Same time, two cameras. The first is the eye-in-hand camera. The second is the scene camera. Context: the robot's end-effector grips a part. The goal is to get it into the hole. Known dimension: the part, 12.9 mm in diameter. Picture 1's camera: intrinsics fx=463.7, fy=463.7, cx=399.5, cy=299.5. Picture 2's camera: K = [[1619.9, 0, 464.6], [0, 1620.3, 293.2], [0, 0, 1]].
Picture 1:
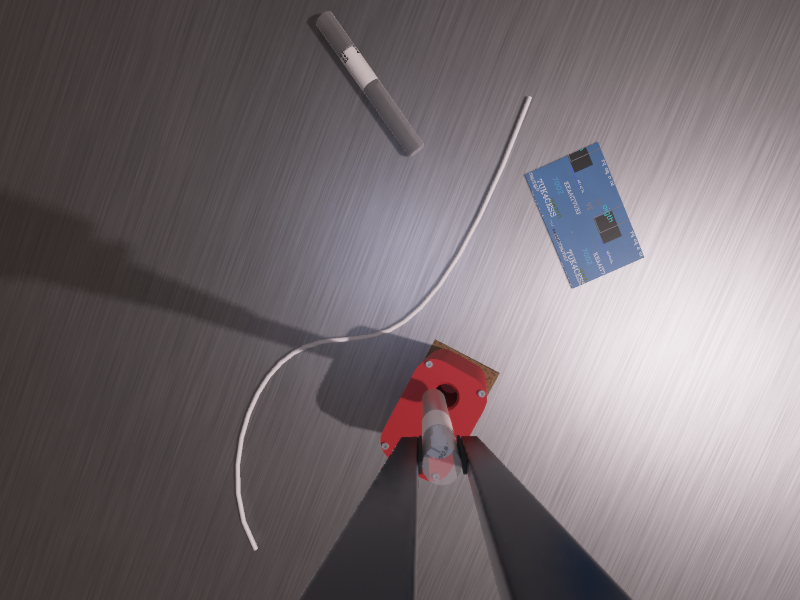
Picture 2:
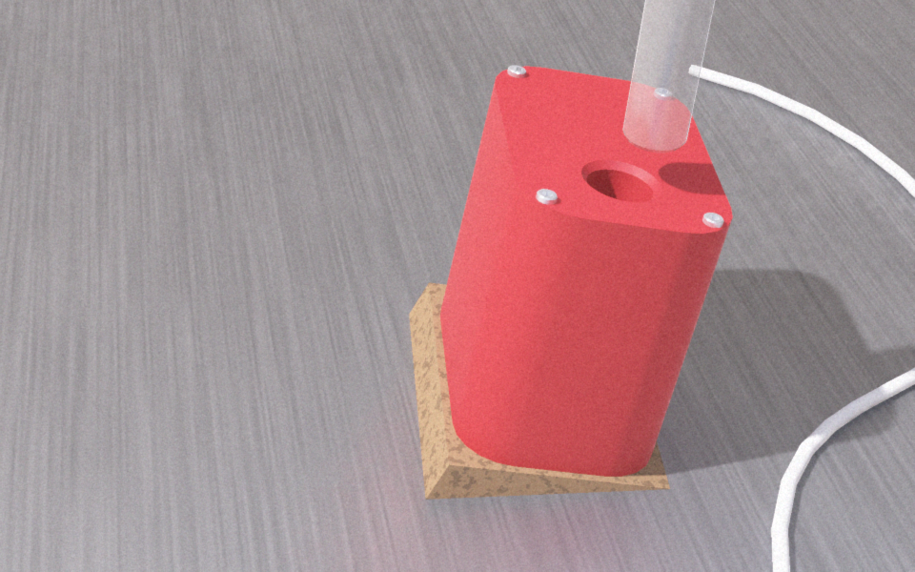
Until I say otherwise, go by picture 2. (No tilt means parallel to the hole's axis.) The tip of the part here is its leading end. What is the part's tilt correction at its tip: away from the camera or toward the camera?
The tip needs 5° toward the camera.

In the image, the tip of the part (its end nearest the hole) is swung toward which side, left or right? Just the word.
right

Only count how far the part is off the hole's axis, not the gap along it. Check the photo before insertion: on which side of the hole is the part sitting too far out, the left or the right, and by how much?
The right, 3.8 mm

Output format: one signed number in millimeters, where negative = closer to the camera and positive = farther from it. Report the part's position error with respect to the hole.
4.3

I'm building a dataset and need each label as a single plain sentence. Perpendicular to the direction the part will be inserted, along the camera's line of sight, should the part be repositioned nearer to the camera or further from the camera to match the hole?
It should be repositioned nearer to the camera.

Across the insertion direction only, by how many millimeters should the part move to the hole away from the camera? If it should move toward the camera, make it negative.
-4.3 mm
